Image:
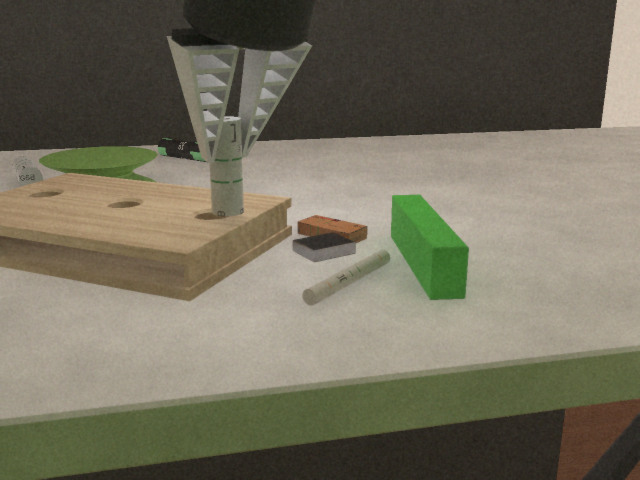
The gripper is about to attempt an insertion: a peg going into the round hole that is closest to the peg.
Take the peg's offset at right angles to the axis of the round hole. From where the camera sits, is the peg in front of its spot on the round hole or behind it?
in front

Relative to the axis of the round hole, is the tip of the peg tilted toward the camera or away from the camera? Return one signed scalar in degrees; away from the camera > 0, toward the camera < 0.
0
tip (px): (227, 211)
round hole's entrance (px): (212, 214)
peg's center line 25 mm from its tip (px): (226, 172)
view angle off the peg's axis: 74 degrees
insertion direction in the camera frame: [0.00, 0.95, 0.31]
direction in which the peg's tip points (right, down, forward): [0.00, 0.95, 0.31]

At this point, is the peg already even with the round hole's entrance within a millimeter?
no
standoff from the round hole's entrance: 5.8 mm
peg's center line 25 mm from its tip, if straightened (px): (226, 172)
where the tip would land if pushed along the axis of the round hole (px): (228, 220)
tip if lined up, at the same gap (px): (211, 205)
